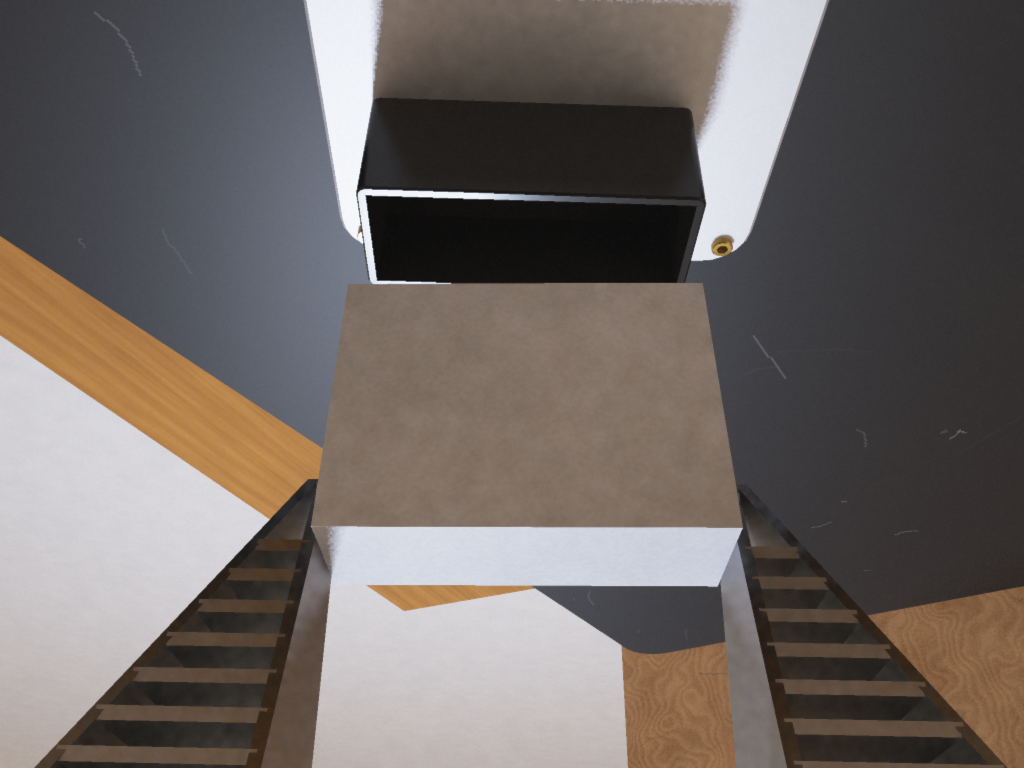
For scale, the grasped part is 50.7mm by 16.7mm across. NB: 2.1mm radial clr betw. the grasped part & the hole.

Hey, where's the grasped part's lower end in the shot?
(524, 320)

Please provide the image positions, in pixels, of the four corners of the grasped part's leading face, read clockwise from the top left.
(348, 283), (702, 282), (685, 354), (364, 355)

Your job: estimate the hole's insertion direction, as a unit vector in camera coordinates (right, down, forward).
[0.03, -0.81, 0.59]

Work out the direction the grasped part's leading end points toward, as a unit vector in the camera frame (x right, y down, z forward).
[0.01, -0.80, 0.60]

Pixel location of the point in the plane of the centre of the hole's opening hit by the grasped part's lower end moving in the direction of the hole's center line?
(526, 207)

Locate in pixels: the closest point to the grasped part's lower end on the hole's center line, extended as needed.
(526, 356)

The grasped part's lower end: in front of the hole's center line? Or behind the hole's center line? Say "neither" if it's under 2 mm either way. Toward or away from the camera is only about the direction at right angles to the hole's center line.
in front

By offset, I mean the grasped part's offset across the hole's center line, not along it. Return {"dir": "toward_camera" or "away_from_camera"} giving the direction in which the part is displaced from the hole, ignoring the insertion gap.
{"dir": "toward_camera"}

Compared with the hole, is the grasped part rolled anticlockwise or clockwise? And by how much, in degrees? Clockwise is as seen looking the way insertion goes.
anticlockwise, 2°

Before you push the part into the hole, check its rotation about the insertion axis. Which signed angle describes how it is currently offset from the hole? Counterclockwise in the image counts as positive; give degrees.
+2°

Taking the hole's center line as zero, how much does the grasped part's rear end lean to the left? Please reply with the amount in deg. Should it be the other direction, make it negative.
-1

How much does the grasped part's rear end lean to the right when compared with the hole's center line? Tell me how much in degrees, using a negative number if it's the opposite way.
1
